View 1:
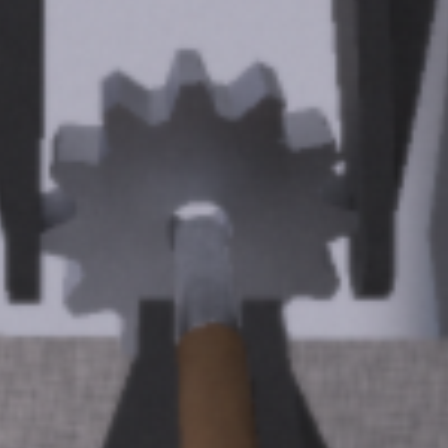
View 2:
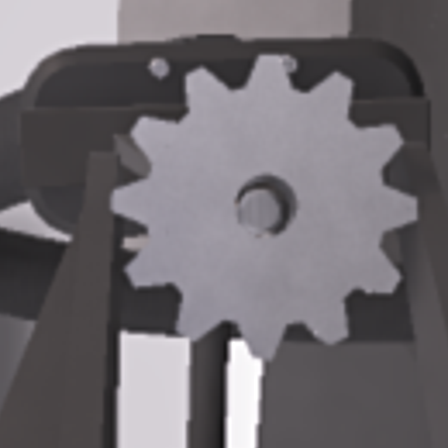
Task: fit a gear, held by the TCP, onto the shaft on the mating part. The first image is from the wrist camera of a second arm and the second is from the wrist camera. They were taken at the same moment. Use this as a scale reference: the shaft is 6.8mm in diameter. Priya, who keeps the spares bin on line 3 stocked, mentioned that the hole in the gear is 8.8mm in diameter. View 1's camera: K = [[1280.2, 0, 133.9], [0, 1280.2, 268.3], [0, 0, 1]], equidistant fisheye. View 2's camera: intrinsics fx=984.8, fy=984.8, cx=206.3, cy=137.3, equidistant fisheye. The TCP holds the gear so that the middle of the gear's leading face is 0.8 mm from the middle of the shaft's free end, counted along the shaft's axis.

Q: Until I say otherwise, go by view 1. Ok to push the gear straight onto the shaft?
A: Yes. It's lined up and straight, so push it straight on.
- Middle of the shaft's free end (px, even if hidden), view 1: (200, 235)
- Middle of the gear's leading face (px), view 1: (199, 232)
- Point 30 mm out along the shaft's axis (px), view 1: (191, 140)
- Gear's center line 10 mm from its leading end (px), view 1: (195, 199)
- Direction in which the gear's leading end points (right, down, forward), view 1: [0.02, 0.48, -0.87]
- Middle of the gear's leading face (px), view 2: (261, 211)
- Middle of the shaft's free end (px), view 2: (260, 211)
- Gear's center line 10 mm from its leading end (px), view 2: (265, 206)
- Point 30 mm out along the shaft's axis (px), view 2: (279, 202)
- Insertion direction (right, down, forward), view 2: [-0.02, 0.11, 0.99]
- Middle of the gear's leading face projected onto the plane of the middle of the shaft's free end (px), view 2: (260, 211)
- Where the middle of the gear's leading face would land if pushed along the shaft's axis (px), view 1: (200, 235)
